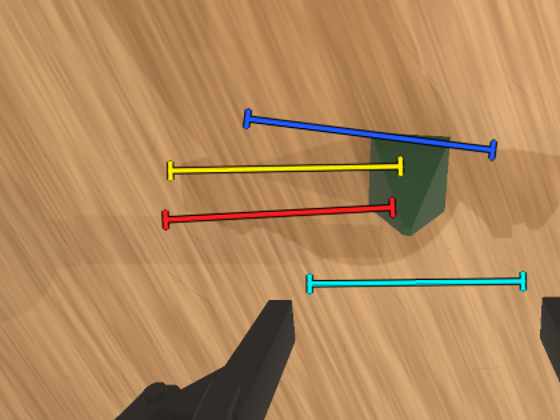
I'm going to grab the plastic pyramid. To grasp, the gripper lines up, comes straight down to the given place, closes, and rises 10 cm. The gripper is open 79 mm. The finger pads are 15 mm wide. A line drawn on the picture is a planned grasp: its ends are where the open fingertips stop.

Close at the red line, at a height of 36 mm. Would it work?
No.
